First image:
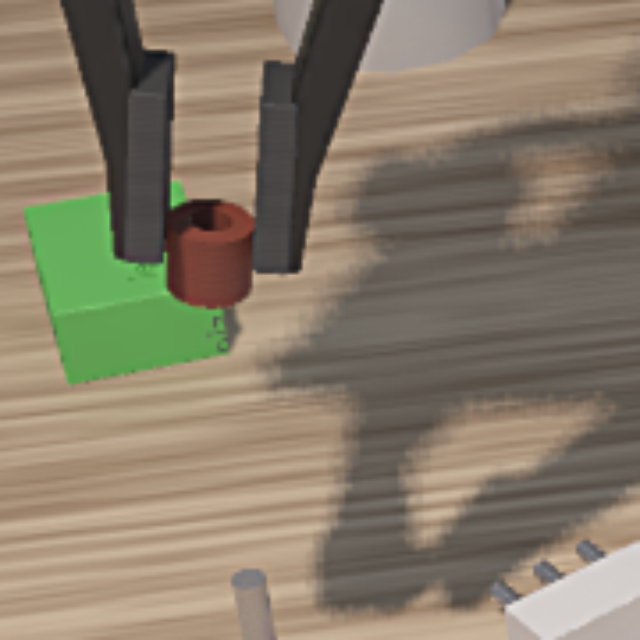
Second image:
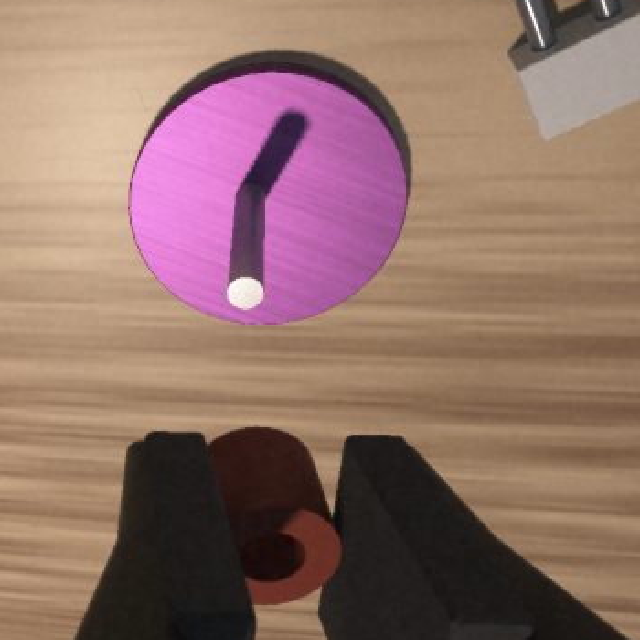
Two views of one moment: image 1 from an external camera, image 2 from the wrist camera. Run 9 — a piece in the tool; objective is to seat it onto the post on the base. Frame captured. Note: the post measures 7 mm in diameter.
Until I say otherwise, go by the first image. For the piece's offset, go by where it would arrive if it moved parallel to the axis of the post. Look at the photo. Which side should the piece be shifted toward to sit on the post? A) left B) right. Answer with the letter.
A
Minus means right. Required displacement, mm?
2.5 mm
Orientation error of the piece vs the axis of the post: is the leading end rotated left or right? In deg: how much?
Left, 10°
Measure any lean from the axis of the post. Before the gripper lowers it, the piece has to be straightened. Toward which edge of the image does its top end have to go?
Left
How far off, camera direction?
9.4 mm too far from the camera.
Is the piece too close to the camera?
No.
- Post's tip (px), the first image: (248, 578)
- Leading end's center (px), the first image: (208, 286)
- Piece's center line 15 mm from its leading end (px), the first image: (210, 221)
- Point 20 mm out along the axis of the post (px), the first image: (234, 502)
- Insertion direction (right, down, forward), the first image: [-0.03, 0.77, 0.63]
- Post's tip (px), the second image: (245, 293)
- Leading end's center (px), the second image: (250, 474)
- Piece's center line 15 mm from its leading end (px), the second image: (270, 557)
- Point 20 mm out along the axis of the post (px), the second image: (242, 348)
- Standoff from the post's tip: 66.0 mm
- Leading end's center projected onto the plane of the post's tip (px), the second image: (257, 249)
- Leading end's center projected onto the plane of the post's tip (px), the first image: (255, 549)
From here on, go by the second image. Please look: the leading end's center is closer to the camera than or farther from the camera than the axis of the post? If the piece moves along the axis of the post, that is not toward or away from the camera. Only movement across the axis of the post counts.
Closer
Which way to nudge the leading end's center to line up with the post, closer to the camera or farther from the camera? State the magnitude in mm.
Farther, 9.6 mm
